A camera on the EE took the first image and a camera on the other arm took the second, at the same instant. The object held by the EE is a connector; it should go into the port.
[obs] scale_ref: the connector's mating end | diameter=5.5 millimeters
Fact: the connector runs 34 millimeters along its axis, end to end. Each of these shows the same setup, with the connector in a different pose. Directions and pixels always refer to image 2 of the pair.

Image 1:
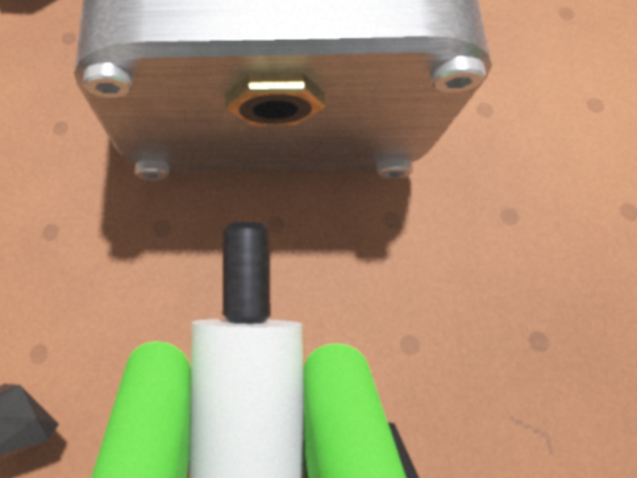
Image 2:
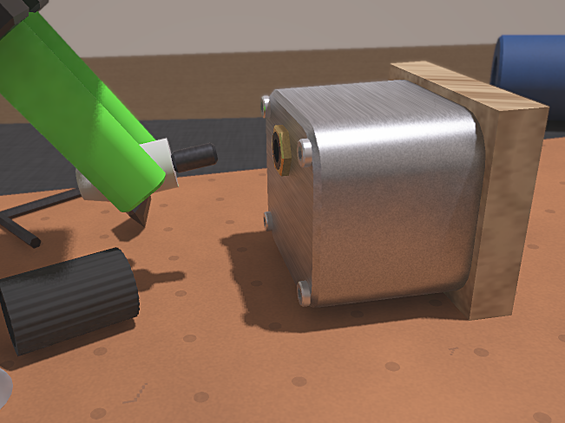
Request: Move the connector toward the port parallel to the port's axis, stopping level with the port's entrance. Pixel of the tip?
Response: (273, 147)

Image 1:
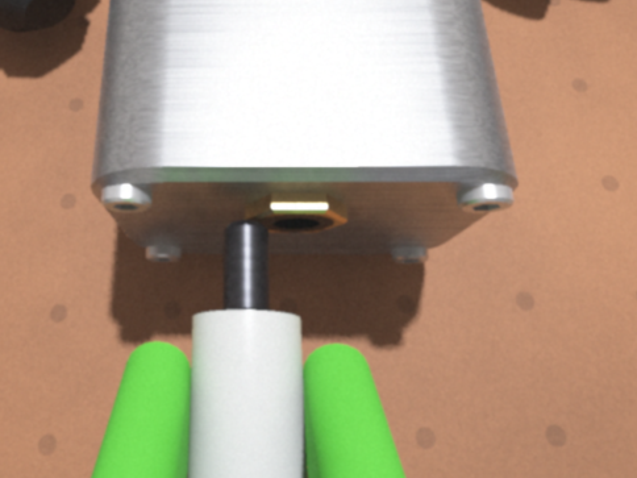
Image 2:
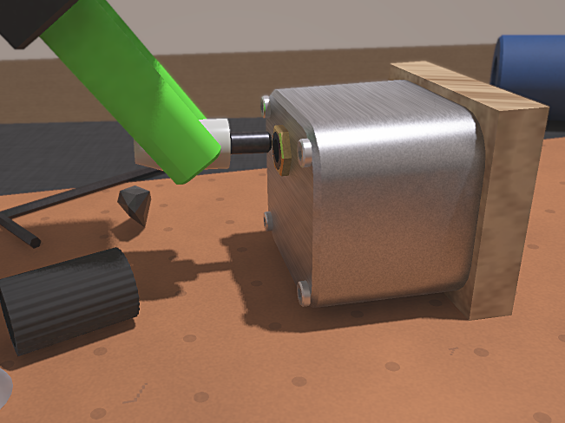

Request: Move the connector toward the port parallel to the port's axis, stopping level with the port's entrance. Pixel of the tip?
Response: (271, 141)
